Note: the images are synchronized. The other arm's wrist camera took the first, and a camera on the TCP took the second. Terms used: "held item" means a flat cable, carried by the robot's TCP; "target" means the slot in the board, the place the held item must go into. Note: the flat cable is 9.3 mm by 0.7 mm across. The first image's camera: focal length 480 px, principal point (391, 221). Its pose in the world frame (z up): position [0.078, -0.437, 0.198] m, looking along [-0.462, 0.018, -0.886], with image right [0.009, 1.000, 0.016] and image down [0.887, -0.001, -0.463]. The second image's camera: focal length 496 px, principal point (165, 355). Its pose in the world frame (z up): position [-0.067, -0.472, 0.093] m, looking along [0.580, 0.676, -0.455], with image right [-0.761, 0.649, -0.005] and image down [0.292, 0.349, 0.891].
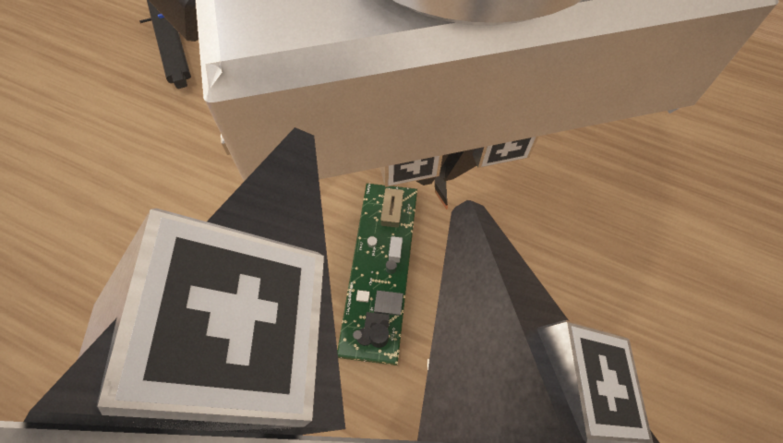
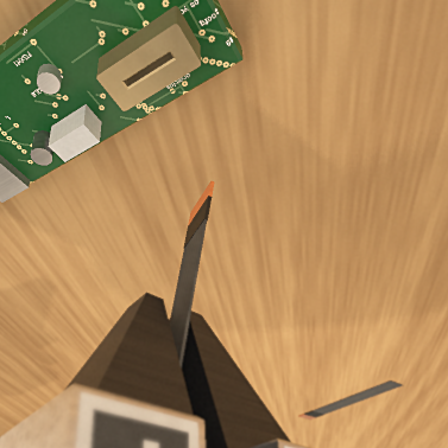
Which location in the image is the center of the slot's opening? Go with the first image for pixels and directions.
(392, 205)
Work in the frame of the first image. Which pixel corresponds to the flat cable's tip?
(441, 200)
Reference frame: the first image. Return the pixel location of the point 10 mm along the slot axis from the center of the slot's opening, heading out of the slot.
(392, 193)
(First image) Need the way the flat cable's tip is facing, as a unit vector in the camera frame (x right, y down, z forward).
[0.12, 0.37, 0.92]
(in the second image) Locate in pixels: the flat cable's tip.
(202, 197)
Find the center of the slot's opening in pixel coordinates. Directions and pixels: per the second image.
(148, 71)
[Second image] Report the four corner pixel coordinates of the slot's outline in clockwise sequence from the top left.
(123, 82), (170, 52), (173, 58), (127, 88)
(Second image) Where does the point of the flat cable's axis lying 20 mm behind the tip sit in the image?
(187, 276)
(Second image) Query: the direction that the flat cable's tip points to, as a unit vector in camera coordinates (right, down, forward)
[0.17, -0.86, 0.49]
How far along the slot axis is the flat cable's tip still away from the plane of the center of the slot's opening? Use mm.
11.2 mm
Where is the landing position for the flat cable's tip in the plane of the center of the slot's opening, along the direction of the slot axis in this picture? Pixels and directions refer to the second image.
(200, 157)
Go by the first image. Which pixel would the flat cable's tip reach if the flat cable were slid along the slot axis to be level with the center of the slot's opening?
(438, 213)
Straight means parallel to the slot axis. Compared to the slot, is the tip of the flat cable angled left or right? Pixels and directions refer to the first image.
Right.
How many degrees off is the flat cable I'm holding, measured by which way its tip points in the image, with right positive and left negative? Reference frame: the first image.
7°
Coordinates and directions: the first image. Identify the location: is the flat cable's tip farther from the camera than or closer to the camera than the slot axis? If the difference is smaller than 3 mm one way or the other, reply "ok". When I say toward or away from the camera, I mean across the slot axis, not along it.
ok
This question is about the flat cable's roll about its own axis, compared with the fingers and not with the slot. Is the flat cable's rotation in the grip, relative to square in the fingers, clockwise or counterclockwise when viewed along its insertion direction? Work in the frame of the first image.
Counterclockwise
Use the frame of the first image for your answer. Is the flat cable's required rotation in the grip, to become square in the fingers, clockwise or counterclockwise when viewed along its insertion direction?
Clockwise
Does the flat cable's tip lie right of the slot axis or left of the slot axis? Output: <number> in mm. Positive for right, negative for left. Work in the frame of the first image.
+21.1
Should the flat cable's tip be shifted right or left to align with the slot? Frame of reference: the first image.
left
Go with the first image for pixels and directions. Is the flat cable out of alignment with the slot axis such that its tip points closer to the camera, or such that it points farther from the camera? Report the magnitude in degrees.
7° farther
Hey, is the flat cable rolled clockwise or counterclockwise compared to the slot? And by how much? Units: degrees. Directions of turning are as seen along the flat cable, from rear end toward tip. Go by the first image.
35° counterclockwise
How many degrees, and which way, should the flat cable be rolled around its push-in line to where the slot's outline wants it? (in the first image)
35° clockwise.
